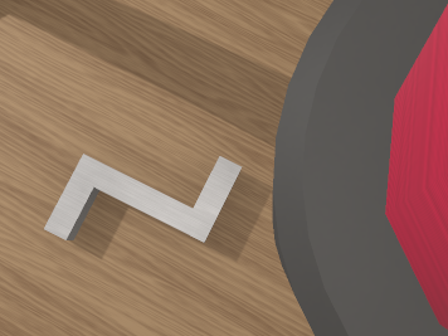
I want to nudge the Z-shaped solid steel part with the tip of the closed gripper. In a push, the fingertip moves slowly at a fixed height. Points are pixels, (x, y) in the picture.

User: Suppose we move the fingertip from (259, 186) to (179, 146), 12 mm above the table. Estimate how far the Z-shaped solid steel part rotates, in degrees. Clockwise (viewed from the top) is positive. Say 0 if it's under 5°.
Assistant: -28
